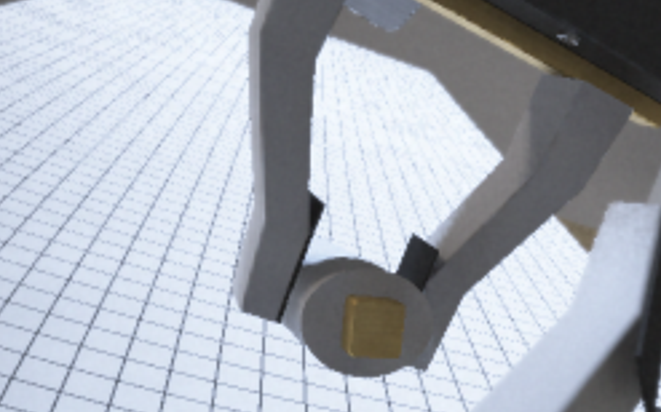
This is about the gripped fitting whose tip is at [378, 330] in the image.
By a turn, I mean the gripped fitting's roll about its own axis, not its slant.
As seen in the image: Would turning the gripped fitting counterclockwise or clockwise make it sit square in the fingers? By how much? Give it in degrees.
Clockwise, 14 deg
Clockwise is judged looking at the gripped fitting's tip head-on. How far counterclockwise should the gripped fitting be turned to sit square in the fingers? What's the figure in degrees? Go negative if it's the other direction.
-14
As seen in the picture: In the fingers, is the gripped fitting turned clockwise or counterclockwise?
Counterclockwise
